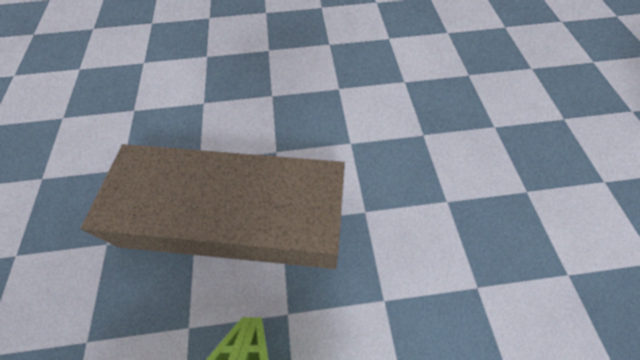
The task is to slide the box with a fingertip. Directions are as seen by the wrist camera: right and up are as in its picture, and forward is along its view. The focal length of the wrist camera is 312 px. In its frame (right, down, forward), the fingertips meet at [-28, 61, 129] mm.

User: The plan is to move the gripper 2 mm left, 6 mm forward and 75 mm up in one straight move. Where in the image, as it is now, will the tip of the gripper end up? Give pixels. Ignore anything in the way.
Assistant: [252, 146]

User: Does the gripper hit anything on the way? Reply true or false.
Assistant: true

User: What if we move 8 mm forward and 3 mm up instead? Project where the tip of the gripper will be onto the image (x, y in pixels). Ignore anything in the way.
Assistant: [256, 312]
